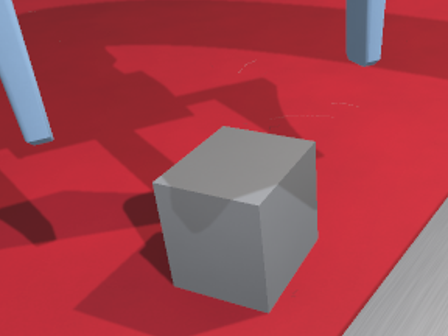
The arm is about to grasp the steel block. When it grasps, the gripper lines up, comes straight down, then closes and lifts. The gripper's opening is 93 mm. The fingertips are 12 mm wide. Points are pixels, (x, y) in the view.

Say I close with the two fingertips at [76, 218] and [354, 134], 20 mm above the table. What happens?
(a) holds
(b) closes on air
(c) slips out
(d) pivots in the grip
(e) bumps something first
c
